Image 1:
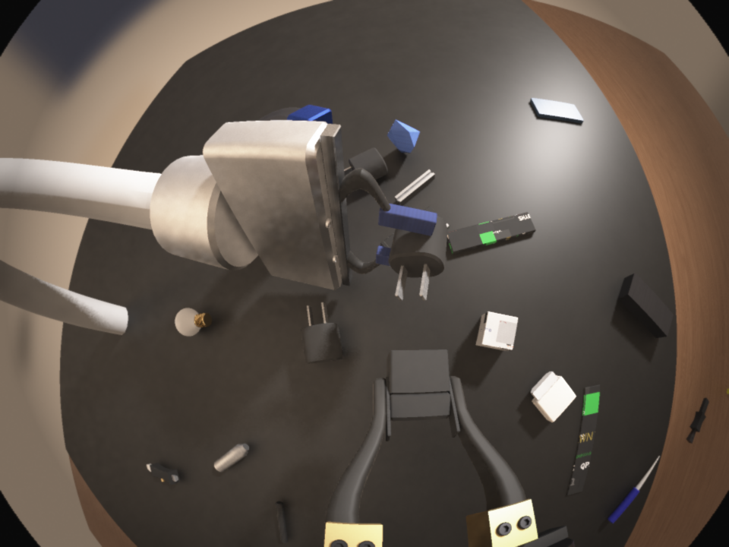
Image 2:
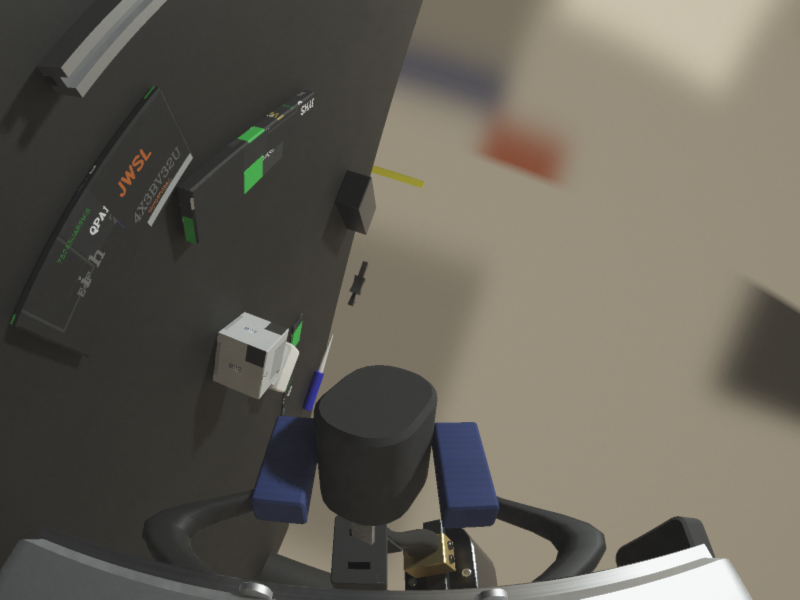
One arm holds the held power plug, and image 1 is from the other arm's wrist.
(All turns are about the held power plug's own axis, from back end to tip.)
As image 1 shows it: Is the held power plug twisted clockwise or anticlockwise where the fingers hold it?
anticlockwise

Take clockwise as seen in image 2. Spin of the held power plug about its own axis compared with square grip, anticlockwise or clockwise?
clockwise
